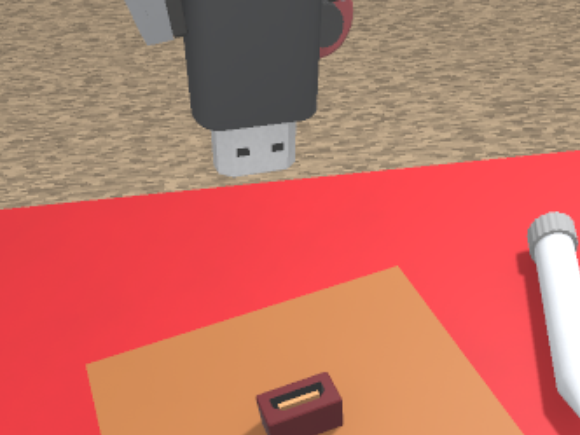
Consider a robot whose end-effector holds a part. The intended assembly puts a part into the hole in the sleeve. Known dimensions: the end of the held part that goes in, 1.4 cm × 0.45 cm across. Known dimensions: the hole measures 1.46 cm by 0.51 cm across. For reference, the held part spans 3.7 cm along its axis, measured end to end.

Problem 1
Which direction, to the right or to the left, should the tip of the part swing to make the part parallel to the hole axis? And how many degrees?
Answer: 7.4° right
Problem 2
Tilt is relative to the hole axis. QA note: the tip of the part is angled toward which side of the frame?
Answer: Left
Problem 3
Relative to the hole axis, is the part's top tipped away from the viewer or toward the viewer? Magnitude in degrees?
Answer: 1.9° away
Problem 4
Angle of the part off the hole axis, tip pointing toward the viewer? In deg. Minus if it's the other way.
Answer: 1.9
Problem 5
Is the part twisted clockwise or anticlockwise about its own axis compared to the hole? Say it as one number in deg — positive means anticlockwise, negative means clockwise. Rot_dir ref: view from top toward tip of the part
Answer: 1.6
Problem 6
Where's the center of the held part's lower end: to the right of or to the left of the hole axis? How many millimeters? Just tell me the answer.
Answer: 1.1 mm left
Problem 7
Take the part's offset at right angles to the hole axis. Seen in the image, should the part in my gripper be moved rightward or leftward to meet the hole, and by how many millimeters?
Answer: Rightward, 1.1 mm
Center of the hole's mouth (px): (298, 397)
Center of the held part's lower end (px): (256, 167)
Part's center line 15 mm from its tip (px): (254, 75)
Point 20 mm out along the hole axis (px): (290, 344)
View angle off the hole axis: 38.7°
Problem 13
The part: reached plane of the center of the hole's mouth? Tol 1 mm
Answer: No
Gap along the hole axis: 64.4 mm
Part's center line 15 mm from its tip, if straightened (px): (241, 77)
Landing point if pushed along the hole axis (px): (294, 396)
